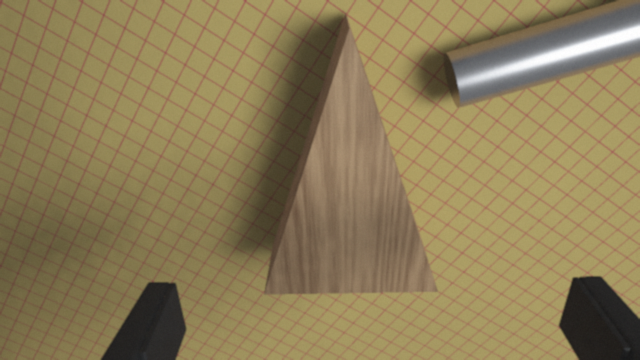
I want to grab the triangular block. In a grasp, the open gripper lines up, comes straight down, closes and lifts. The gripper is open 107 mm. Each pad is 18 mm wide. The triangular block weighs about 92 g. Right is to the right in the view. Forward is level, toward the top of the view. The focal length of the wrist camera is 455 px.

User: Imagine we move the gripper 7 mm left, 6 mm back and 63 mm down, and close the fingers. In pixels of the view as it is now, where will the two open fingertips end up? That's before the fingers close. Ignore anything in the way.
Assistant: (209, 208) and (471, 203)

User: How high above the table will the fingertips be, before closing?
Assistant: 30 mm

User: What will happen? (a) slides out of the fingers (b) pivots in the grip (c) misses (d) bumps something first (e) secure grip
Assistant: e
